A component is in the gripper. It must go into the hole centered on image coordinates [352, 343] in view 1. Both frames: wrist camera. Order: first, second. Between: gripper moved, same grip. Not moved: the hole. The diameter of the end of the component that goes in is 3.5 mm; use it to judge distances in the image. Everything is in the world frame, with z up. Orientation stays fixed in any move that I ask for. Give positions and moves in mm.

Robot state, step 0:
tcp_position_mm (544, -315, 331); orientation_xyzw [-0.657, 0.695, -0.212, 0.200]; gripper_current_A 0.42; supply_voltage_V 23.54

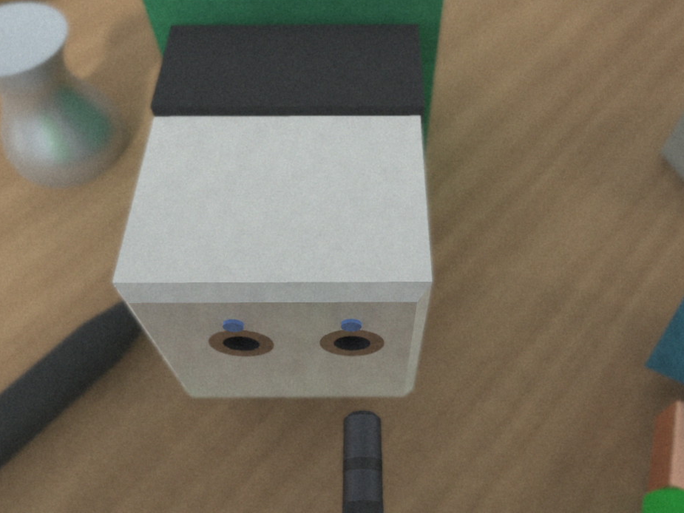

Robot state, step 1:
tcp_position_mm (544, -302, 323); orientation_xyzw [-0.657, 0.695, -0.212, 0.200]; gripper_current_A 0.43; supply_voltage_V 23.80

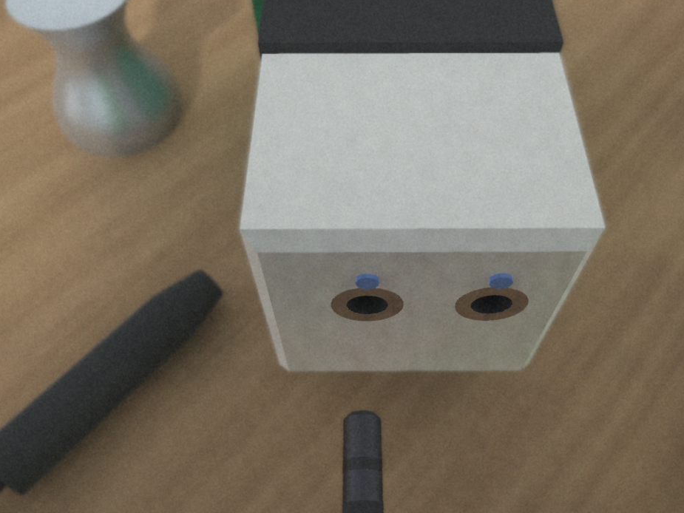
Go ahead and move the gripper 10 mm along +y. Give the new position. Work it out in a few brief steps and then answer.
Now at (544, -302, 323)
Move by (0, 10, 0)
x: 544 + 0 = 544
y: -302 + 10 = -292
z: 323 + 0 = 323
Final answer: (544, -292, 323)
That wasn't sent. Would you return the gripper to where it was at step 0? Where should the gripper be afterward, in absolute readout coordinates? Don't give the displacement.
(544, -315, 331)
